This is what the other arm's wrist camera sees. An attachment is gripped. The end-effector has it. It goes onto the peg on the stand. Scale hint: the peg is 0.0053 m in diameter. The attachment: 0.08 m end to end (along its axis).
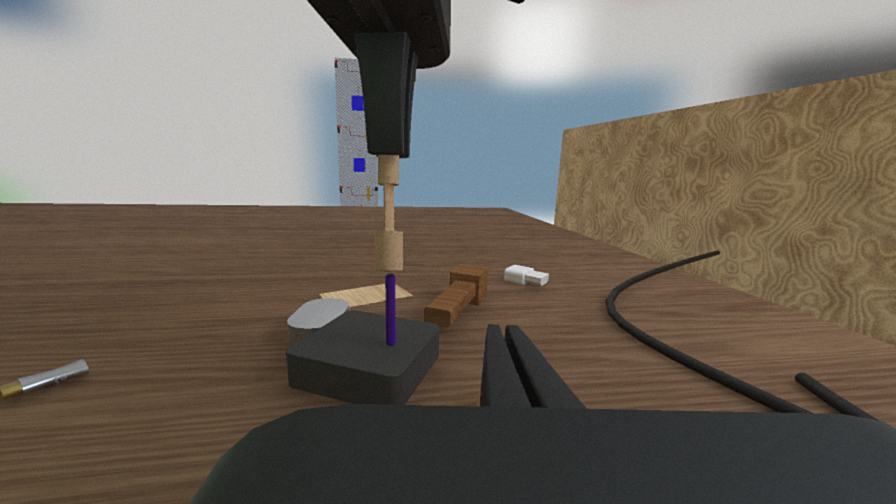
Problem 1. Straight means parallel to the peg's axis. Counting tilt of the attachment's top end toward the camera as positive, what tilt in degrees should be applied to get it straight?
11°
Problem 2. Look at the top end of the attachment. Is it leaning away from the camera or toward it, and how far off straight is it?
Away from the camera, 11 degrees
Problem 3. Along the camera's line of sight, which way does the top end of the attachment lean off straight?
Away from the camera
